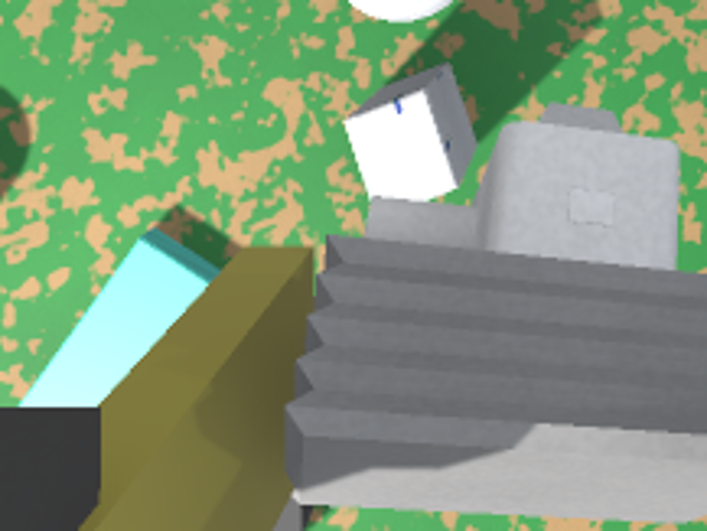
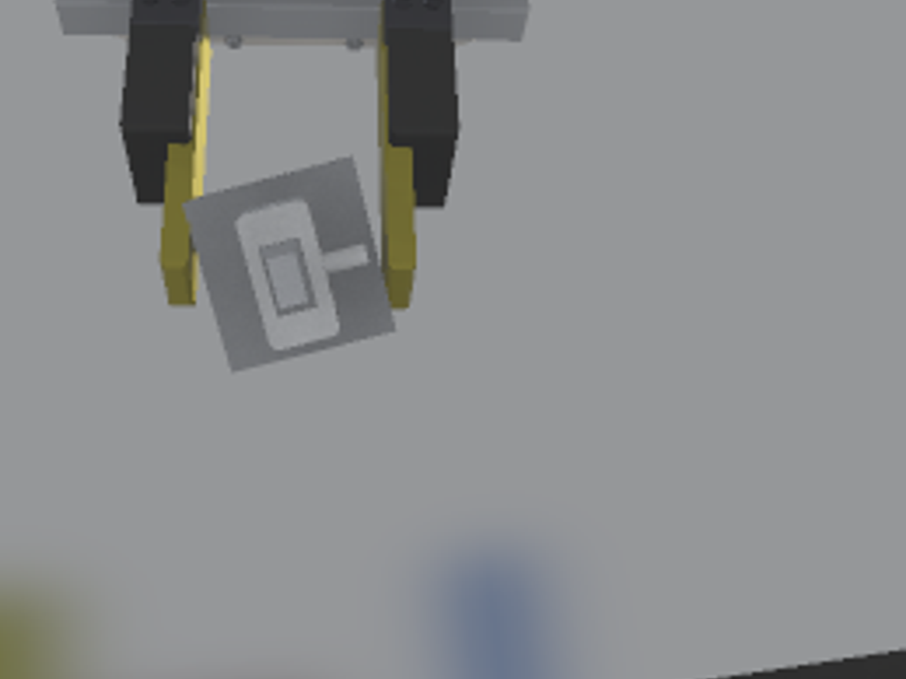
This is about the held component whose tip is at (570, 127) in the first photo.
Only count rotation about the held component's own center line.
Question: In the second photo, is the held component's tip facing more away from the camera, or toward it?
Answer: Toward
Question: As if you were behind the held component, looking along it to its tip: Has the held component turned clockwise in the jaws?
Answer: Yes
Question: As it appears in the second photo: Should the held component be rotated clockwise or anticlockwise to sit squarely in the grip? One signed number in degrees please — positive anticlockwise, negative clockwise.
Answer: -15
